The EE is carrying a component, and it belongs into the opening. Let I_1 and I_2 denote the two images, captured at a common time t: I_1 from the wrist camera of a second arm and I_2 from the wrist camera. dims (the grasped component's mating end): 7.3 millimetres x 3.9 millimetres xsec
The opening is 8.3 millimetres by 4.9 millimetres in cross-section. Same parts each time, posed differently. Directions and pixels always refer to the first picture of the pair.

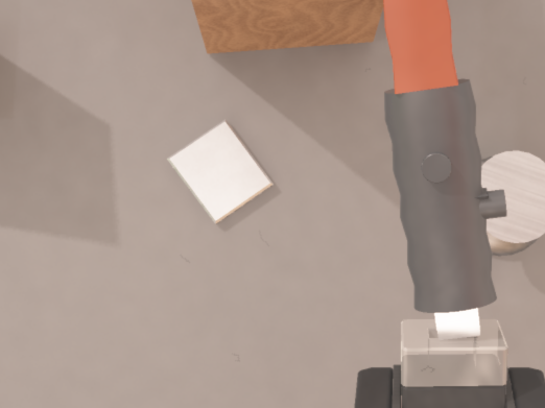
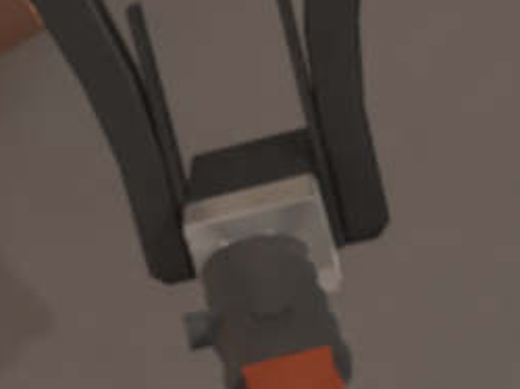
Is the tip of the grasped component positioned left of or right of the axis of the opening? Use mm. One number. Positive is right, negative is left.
1.3
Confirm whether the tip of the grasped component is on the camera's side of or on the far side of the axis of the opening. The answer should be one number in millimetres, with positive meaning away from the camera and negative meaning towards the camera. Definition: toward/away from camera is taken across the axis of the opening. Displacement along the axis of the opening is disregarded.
-2.3
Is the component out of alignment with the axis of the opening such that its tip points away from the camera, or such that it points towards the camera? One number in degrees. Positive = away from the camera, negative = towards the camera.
6

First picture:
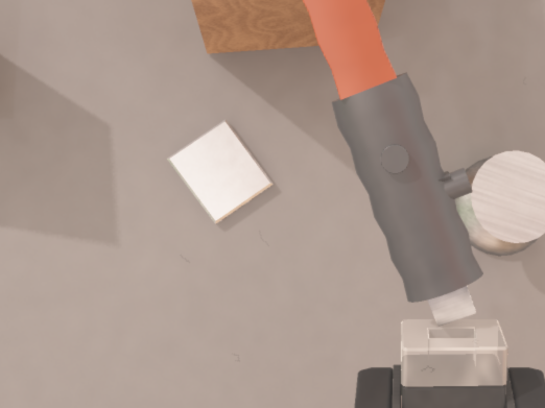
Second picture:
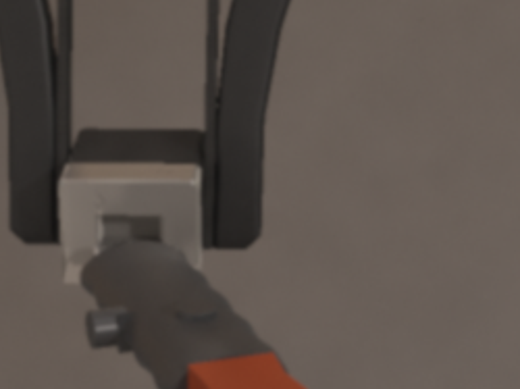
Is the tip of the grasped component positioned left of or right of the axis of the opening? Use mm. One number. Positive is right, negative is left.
0.7
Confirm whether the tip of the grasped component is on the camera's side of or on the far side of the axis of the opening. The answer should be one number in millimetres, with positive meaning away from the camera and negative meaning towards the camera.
2.3
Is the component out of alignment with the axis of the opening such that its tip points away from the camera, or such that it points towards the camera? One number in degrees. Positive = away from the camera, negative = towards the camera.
2
